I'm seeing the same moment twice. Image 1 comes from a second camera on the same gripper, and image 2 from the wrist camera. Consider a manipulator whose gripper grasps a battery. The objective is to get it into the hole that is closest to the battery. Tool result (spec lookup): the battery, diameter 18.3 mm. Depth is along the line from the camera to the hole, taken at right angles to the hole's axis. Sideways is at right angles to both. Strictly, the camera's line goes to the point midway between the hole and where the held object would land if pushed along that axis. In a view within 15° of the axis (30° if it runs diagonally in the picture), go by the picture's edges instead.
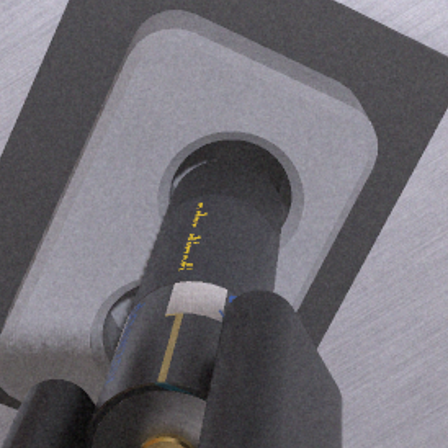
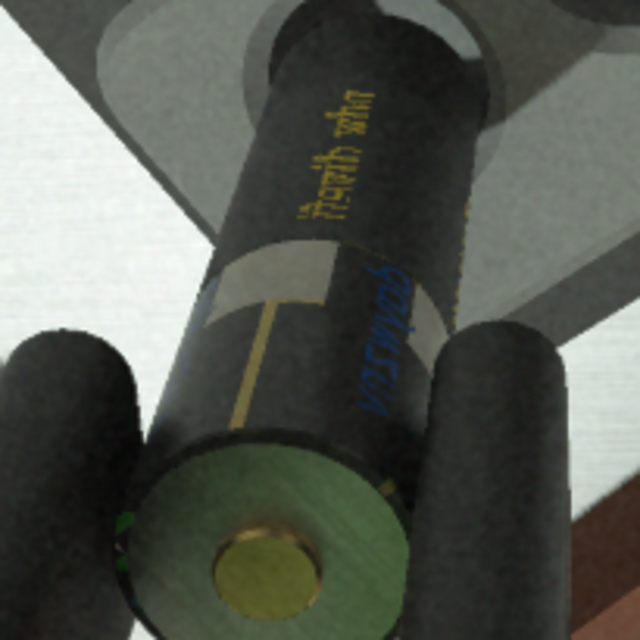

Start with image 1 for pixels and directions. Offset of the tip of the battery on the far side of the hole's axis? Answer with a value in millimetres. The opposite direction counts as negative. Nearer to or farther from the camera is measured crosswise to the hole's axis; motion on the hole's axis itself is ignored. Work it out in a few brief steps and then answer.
Image 1: tip at (226, 211), hole at (231, 201)
Image 2: tip at (375, 108), hole at (373, 94)
Let g be the gap along the axis, d the offset away from image 1's camera, and s the offset to the right in image 1
s ≈ -0.9 mm
In image 1 it looks 1.5 mm out along the axis: 0.34 g + 0.94 d + 0.01 s = 1.5
In image 2 it looks 1.0 mm out along the axis: 0.46 g - 0.88 d + 0.11 s = 1.0
Solving: g = 3.2 mm, d = 0.4 mm
Answer: 0.4
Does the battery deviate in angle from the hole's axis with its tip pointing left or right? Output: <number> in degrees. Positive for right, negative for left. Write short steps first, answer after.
Tip at (226, 211)
50 mm back along its center line: (186, 380)
If it were straight, that would be at (237, 355)
The difference has a component of 53.2 px left
At about 8.42 px/mm, that's 53.2 / 8.42 = 6.3 mm
Its back end leans asin(6.3 / 50) = 7° that way, so its tip points right
Answer: 7
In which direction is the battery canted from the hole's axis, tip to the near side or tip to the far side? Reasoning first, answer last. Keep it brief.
Tip at (226, 211)
50 mm back along its center line: (186, 380)
If it were straight, that would be at (237, 355)
The difference has a component of 21.4 px to the far side
At about 7.47 px/mm, that's 21.4 / 7.47 = 2.9 mm
Its back end leans asin(2.9 / 50) = 3° that way, so its tip points to the near side
Answer: near side
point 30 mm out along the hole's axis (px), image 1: (237, 273)
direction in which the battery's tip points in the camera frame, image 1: [0.01, -0.38, 0.92]
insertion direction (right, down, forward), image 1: [-0.11, -0.32, 0.94]
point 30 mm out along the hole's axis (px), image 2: (280, 253)
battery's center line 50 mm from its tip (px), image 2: (302, 422)
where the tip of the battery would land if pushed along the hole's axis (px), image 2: (384, 93)
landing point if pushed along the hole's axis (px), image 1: (226, 205)
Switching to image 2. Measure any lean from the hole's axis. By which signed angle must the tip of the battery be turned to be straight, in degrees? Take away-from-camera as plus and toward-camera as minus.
-4°
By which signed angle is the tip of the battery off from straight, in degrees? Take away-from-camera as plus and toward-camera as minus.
+4°
